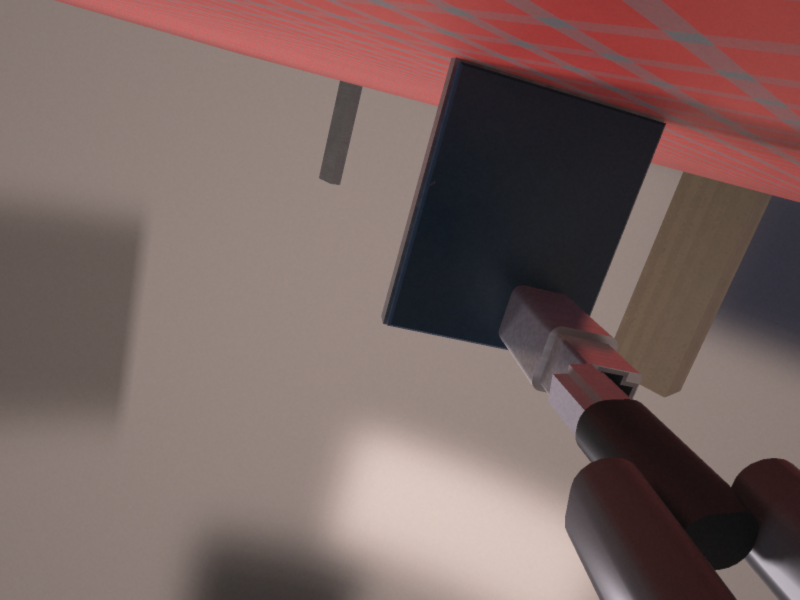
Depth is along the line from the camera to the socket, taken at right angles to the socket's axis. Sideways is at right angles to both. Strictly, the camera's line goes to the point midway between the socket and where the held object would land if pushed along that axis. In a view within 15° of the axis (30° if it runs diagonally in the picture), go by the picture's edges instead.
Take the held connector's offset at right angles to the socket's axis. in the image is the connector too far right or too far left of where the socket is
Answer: too far left
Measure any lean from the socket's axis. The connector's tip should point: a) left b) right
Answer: b
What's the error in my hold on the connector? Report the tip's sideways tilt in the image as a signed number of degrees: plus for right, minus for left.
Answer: -2°
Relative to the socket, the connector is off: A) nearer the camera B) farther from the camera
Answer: A
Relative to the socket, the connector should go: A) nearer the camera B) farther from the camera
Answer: B
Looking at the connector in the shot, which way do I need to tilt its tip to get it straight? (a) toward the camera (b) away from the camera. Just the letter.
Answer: b
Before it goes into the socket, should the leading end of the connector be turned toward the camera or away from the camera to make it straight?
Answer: away
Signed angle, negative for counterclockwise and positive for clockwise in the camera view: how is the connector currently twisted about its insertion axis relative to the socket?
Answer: -12°
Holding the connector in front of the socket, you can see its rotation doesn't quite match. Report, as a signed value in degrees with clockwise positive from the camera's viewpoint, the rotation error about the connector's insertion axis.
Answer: -12 degrees
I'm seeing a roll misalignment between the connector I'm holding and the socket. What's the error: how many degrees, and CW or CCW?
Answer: 12° CCW
